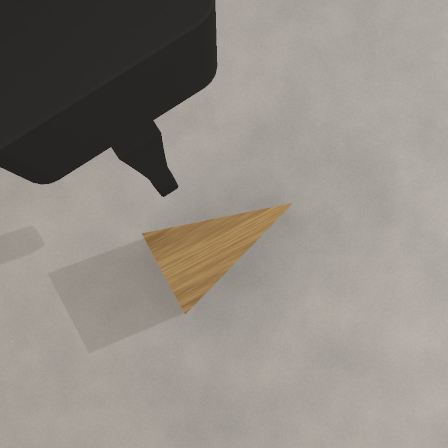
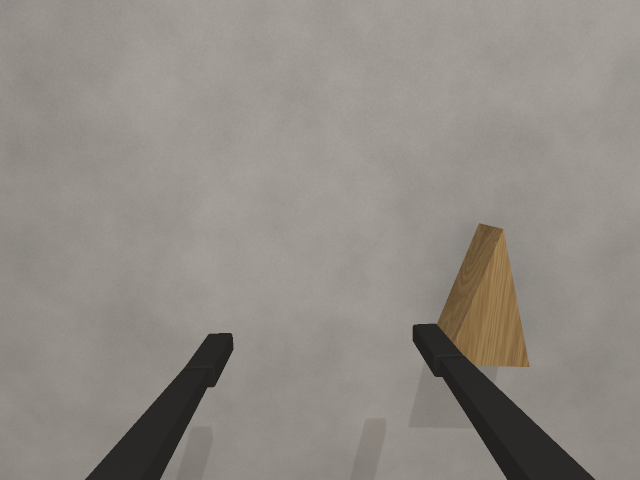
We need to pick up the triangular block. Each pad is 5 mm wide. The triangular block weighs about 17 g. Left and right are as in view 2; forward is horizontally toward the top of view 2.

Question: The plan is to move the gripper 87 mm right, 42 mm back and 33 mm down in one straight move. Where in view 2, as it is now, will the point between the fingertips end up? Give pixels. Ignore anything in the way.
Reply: (481, 383)

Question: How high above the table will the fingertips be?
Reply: -2 mm

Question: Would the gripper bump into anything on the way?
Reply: Yes.

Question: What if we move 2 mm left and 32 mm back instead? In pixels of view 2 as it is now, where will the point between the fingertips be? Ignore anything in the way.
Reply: (318, 406)

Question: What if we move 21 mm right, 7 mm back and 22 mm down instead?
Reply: (364, 330)

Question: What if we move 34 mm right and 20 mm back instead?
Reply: (401, 379)
